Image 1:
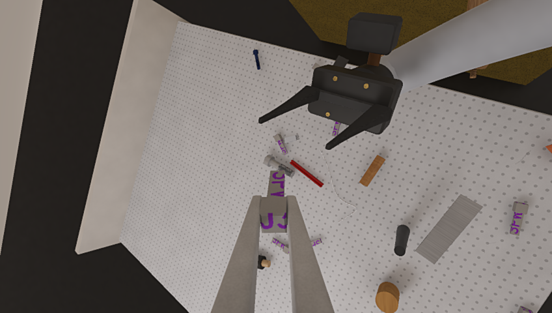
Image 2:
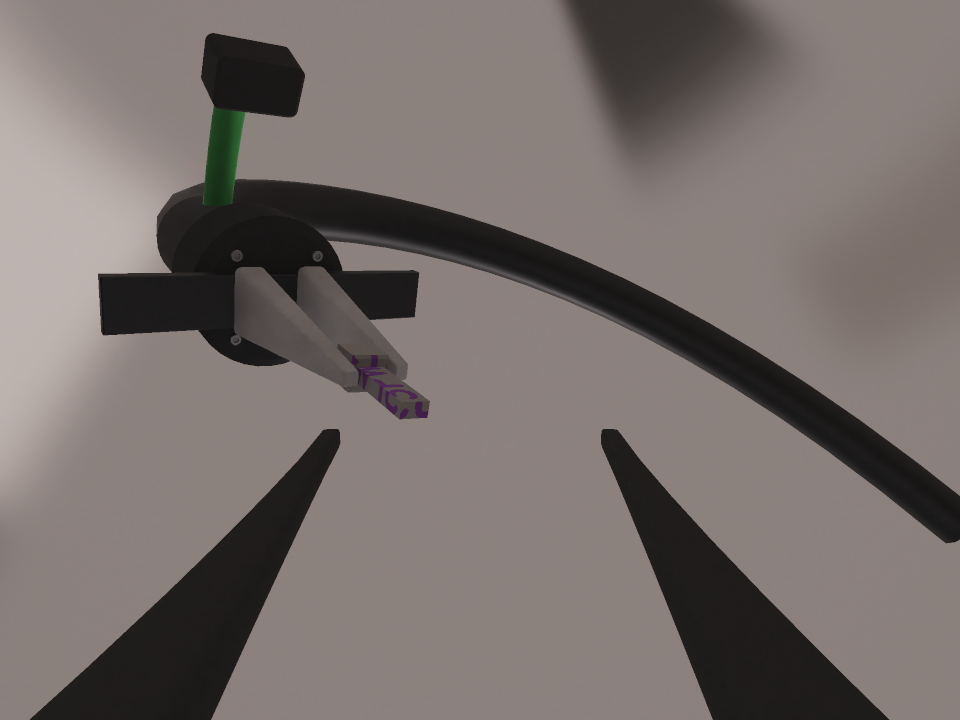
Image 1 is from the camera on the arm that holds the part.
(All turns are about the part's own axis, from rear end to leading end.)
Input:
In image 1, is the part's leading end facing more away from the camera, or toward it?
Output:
away
